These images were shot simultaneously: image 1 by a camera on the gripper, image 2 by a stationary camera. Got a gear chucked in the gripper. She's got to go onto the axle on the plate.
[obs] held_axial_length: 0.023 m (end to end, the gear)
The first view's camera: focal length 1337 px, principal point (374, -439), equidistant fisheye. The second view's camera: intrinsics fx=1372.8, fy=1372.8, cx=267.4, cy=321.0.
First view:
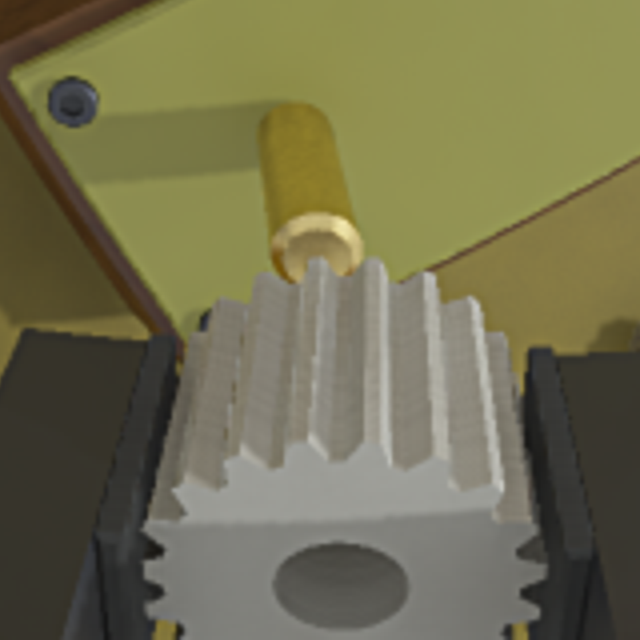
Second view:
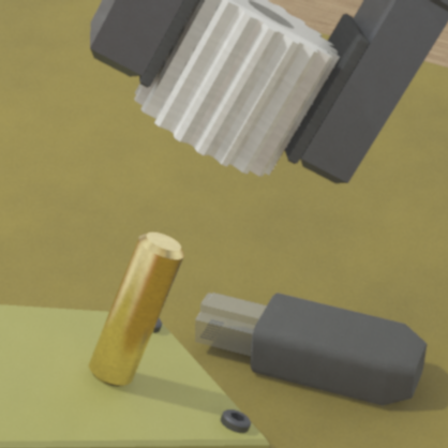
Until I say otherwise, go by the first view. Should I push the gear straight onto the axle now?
Not yet. Tilt the gear's tail end 8 deg right, pivoting on its leading end. Move the gear 1.1 mm closer to the camera. Then push it straight on.
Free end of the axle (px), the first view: (317, 258)
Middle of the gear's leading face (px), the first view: (348, 393)
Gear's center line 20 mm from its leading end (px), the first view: (342, 555)
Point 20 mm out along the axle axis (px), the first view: (340, 376)
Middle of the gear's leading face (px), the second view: (203, 132)
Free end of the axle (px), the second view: (163, 241)
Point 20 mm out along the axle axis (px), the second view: (204, 141)
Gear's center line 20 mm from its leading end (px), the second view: (261, 32)
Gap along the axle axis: 21.2 mm
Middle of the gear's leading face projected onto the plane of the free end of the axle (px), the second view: (161, 238)
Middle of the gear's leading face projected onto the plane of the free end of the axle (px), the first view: (322, 266)
